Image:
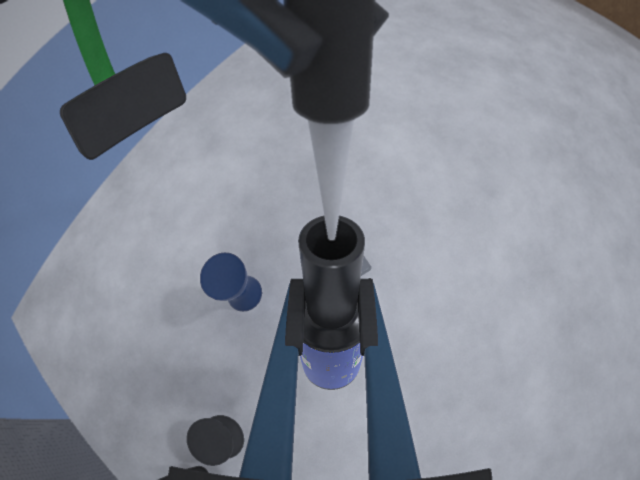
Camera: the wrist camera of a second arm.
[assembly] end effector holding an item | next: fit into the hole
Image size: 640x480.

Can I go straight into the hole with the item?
Yes. It's lined up and straight, so push it straight in.
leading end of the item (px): x=331, y=237
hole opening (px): x=331, y=239
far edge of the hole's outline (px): x=331, y=219
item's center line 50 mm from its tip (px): x=330, y=85
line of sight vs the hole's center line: 38°
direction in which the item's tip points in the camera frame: [0.03, 0.61, 0.79]
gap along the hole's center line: 0.8 mm
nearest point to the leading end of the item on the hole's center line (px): x=331, y=237
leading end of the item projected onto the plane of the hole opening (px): x=331, y=239
